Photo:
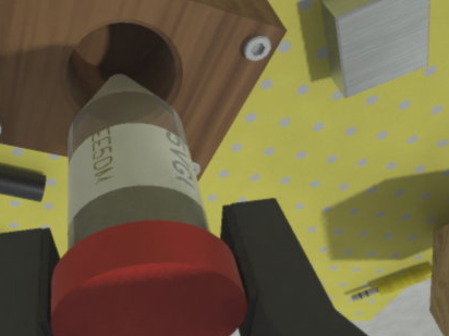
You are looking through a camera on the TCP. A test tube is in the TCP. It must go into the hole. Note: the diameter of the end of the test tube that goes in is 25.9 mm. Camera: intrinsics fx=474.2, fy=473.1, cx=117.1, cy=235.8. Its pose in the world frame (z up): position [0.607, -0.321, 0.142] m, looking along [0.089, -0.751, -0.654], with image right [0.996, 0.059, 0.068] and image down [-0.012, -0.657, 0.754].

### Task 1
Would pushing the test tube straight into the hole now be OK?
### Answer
Yes. It's lined up and straight, so slide it straight in.
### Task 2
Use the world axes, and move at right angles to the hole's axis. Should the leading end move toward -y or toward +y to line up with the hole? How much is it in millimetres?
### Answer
0 mm
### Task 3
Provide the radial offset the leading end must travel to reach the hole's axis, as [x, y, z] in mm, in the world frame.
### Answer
[0.8, 0.4, 0.0]
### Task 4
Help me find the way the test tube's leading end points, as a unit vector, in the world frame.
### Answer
[0.00, 0.00, -1.00]
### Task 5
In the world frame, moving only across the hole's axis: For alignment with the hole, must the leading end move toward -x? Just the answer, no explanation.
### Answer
No
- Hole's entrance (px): (121, 80)
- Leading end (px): (118, 85)
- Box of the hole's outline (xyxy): [66, 25, 176, 125]
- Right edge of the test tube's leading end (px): (131, 83)
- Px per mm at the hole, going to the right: 3.9
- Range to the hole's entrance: 12.9 cm
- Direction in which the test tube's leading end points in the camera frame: [-0.07, -0.75, 0.65]
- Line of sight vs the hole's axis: 31°
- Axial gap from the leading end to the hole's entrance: 2 mm
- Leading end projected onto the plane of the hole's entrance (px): (118, 81)
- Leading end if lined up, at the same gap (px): (122, 84)
